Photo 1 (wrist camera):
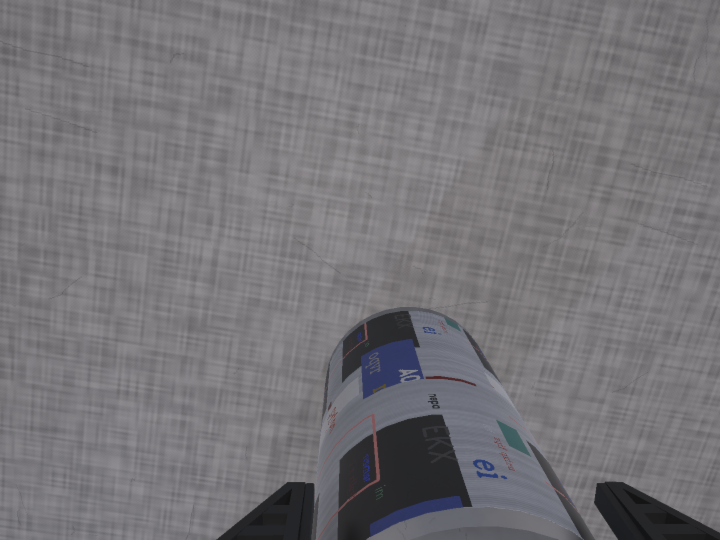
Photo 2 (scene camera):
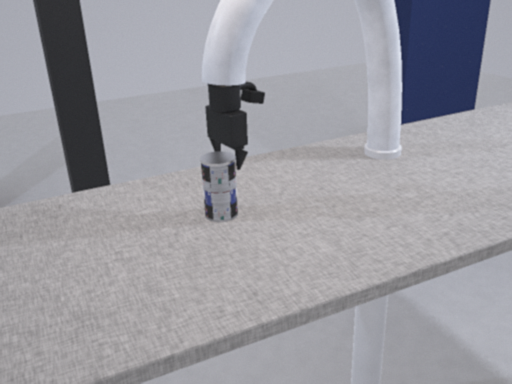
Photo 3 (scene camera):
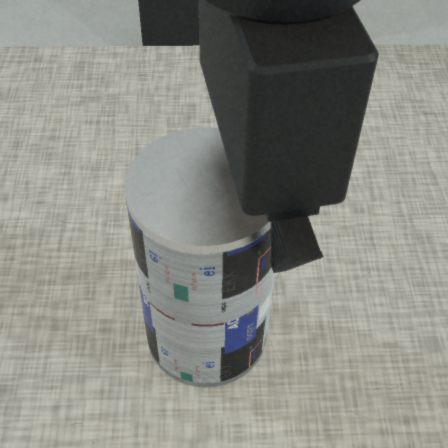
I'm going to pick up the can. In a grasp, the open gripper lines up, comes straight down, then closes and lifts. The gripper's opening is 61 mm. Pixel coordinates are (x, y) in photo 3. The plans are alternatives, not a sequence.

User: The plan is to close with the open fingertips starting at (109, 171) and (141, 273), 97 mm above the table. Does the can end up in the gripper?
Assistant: No.

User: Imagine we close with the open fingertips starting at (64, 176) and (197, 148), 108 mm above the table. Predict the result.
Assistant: A finger hits the can on the way in.
